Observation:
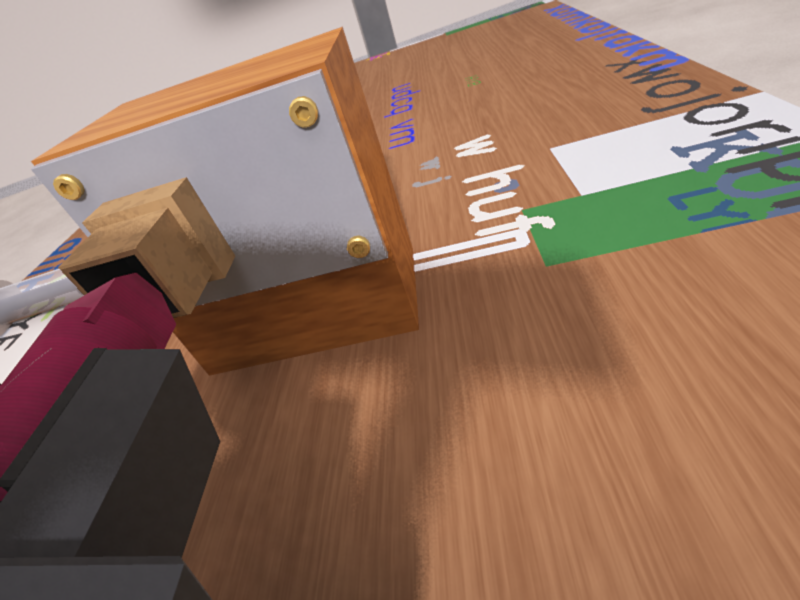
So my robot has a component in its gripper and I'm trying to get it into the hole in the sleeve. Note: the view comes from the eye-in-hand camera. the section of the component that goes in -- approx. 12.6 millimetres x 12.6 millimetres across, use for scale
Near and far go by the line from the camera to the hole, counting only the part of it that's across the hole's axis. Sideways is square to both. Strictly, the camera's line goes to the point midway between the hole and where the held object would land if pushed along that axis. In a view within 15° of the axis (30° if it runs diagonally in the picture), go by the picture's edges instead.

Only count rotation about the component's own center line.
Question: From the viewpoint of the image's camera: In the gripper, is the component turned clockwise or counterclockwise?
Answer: counterclockwise

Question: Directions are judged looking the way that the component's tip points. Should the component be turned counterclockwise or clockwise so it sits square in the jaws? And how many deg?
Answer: 28.6° clockwise

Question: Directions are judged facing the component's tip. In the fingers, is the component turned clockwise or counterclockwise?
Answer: clockwise

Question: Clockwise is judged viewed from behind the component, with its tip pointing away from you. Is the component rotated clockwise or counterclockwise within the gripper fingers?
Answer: counterclockwise
